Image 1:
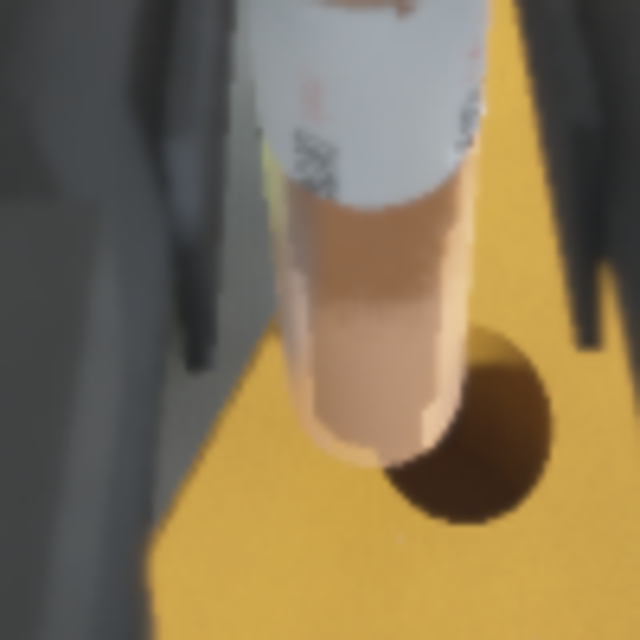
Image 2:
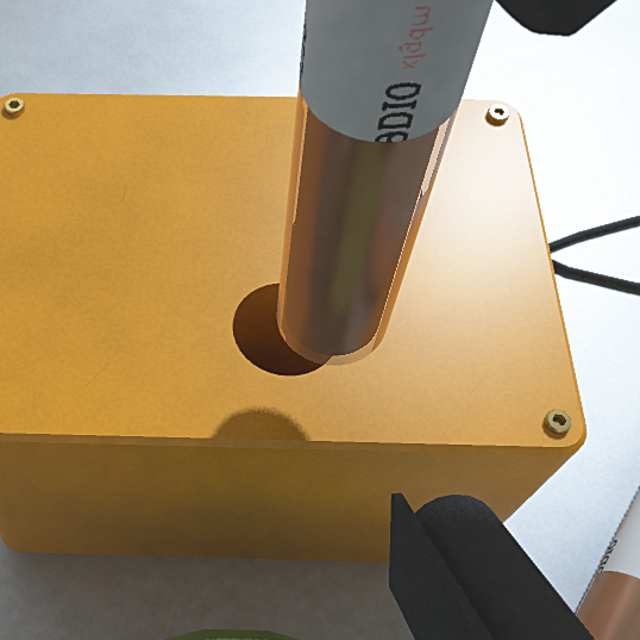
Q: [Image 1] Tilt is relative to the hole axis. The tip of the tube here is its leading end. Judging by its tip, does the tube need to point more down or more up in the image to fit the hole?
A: up

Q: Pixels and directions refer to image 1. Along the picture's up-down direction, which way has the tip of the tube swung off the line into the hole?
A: Downward

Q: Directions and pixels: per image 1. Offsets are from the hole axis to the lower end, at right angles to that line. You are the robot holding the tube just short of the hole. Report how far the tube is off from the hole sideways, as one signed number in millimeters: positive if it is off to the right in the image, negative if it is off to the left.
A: -9.3 mm
